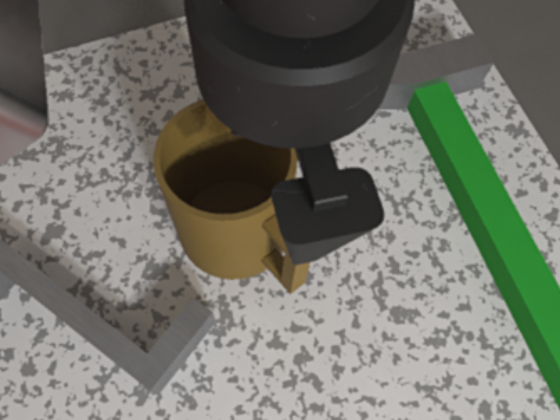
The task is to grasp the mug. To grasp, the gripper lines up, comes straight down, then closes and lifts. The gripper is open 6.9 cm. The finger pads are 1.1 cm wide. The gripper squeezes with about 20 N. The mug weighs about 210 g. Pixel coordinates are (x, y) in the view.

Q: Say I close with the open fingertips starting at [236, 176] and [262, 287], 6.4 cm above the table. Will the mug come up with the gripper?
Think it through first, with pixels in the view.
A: Way in: clear.
The fingers overlap it by 2.7 cm from their tips.
Width at the pads: 0.5 cm
Once gripped, the pads press on it about 5° from head-on.
Weight: about 210 g
Center of mass: [237, 208], 3.0 cm horizontally from the middle of where it's gripped
The pads can hold that.
Answer: Yes.
